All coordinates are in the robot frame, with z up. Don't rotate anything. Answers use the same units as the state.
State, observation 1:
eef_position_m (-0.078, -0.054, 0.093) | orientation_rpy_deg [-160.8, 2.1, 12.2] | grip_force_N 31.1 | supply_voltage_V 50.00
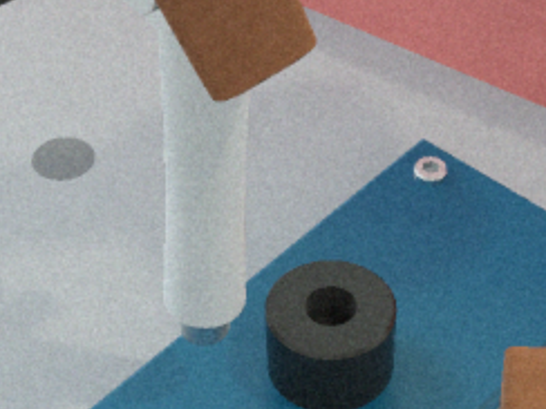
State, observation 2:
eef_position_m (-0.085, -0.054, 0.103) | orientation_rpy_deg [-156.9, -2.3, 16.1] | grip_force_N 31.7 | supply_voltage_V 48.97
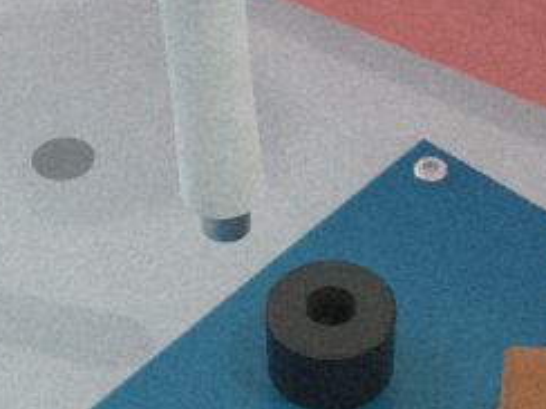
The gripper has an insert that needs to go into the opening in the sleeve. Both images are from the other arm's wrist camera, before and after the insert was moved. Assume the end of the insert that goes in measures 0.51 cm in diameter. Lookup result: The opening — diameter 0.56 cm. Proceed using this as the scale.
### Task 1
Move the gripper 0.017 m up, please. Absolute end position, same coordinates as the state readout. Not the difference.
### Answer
(-0.085, -0.054, 0.120)

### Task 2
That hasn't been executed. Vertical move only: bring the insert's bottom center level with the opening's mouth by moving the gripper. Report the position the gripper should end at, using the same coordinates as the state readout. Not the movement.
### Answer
(-0.085, -0.054, 0.092)

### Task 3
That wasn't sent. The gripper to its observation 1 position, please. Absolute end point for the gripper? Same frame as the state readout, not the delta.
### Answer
(-0.078, -0.054, 0.093)
